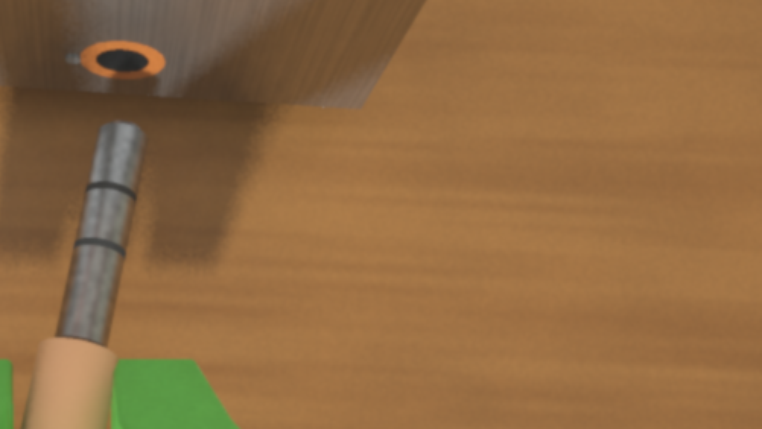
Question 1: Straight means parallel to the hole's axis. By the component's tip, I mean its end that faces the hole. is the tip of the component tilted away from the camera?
yes
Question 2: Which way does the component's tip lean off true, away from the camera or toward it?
Away
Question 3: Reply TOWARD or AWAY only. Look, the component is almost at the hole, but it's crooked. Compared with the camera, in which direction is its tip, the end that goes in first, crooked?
AWAY
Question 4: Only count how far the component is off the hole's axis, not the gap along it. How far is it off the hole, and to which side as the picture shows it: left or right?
0.9 mm to the right
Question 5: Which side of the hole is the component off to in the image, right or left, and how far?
Right, 0.9 mm
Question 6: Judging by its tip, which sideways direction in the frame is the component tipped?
Right
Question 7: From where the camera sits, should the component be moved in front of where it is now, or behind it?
in front
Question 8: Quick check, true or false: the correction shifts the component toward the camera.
True
